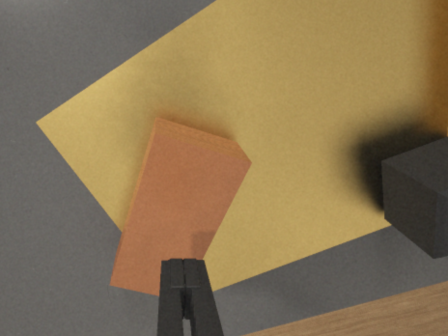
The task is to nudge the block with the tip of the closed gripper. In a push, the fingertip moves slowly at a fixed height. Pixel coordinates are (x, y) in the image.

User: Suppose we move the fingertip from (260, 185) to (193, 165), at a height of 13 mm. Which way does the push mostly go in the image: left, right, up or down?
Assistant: left

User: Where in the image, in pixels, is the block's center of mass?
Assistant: (169, 217)

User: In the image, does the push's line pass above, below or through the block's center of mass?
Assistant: Above it

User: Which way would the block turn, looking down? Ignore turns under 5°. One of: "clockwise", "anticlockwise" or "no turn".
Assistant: anticlockwise
